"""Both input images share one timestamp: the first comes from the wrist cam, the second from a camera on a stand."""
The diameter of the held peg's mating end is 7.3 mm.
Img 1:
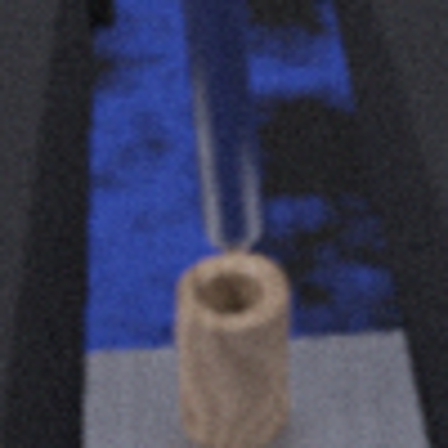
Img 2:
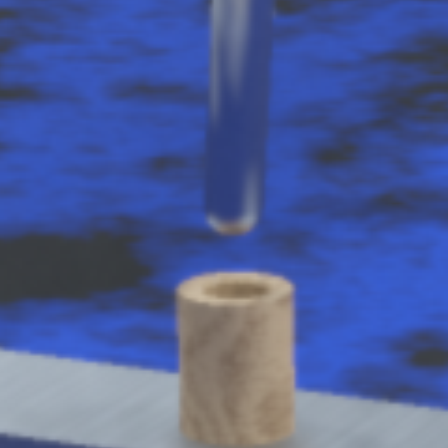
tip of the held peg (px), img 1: (235, 245)
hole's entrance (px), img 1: (232, 290)
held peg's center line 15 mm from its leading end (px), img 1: (225, 135)
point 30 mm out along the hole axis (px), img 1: (227, 68)
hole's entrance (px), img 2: (235, 288)
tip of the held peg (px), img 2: (232, 233)
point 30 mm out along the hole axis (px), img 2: (232, 39)
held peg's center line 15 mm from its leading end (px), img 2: (238, 110)
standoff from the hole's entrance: 6 mm
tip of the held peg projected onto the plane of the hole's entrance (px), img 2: (233, 287)
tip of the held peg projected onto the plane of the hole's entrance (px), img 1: (236, 292)

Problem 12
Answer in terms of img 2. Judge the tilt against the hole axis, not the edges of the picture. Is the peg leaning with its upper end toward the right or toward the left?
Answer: Its upper end is leaning toward the right.

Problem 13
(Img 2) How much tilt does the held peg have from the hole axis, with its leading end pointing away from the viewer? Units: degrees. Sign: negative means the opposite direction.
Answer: 2
